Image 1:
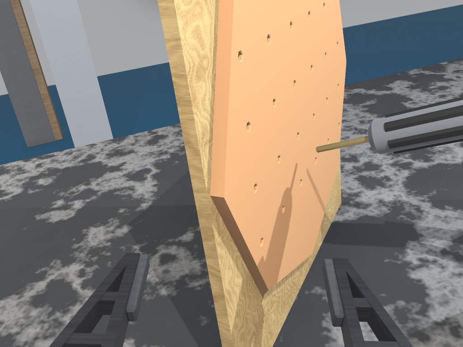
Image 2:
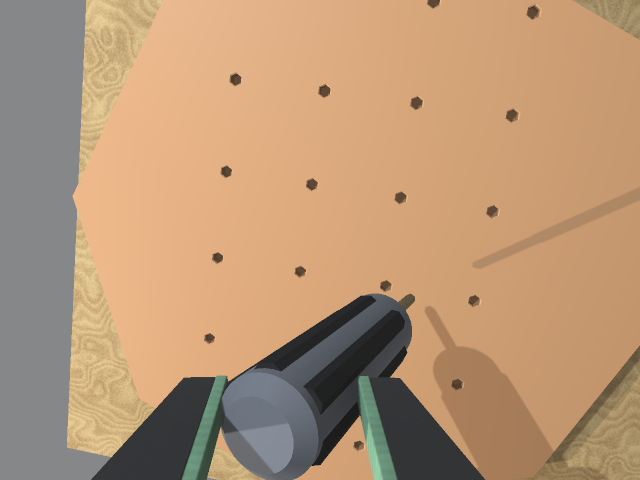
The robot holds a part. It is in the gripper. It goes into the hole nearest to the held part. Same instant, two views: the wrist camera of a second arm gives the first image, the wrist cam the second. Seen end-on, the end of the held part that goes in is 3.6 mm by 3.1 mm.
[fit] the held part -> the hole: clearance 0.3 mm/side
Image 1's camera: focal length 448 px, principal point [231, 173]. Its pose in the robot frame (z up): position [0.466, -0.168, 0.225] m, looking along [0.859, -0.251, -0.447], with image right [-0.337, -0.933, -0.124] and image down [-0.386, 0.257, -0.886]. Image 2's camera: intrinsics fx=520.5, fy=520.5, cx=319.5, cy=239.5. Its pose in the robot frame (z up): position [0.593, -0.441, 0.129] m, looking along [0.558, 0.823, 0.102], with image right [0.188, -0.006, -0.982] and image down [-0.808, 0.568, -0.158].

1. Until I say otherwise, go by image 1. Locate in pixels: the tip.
[316, 149]

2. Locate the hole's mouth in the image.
[298, 135]

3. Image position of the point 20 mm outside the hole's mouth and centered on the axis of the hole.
[331, 137]

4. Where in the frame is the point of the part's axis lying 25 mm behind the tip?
[358, 141]

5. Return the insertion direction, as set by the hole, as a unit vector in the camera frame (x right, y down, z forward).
[-0.89, -0.10, 0.44]

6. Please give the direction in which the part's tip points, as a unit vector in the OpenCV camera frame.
[-0.82, 0.17, 0.55]

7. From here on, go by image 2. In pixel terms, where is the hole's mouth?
[386, 286]

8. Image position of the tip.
[410, 298]

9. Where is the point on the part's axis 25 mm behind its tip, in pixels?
[389, 317]

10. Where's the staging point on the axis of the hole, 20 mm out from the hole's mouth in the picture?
[385, 302]

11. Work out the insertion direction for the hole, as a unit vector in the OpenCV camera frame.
[0.13, -0.18, 0.97]

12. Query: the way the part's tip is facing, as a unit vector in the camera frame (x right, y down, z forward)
[0.41, -0.13, 0.90]

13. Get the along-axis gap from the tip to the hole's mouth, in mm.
11 mm

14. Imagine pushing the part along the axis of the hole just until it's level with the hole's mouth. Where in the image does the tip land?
[409, 289]

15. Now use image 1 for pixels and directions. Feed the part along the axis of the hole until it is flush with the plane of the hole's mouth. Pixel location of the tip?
[299, 148]

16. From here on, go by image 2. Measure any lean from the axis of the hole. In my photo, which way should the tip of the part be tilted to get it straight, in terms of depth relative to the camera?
Toward the camera

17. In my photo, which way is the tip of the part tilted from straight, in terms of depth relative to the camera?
Away from the camera

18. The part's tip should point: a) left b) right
a

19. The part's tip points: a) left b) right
b

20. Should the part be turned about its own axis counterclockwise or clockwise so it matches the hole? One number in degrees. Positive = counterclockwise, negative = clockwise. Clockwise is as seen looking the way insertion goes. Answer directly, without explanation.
-7

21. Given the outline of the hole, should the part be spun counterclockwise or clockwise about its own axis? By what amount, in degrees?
clockwise, 7°

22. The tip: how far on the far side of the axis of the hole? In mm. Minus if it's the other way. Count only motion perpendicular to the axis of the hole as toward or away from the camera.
2

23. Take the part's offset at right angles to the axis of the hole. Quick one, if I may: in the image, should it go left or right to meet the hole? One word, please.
left

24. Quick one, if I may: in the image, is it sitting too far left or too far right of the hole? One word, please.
right

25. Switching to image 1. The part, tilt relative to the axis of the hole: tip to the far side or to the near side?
far side

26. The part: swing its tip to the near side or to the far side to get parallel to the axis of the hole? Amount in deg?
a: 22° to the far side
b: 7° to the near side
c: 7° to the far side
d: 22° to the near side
b
